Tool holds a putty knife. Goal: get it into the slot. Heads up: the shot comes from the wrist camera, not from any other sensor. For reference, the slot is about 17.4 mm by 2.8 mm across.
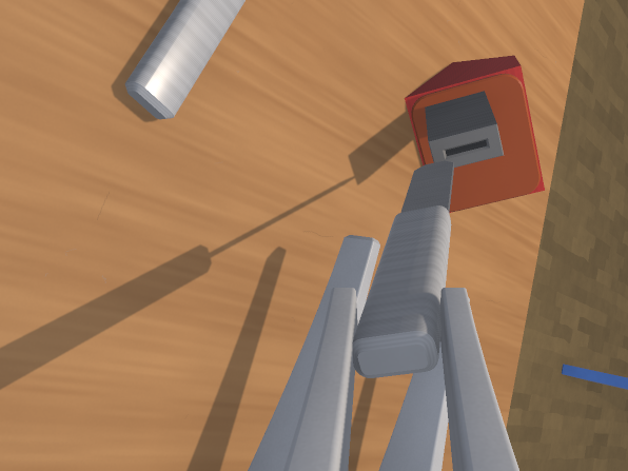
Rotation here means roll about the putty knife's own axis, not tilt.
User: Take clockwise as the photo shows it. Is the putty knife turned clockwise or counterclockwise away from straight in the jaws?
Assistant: counterclockwise
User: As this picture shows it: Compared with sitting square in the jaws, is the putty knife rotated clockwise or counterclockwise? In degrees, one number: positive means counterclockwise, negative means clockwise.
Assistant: 13
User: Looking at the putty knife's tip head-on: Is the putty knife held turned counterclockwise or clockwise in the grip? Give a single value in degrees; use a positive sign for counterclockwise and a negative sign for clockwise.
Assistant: -13
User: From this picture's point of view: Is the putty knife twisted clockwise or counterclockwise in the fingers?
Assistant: counterclockwise
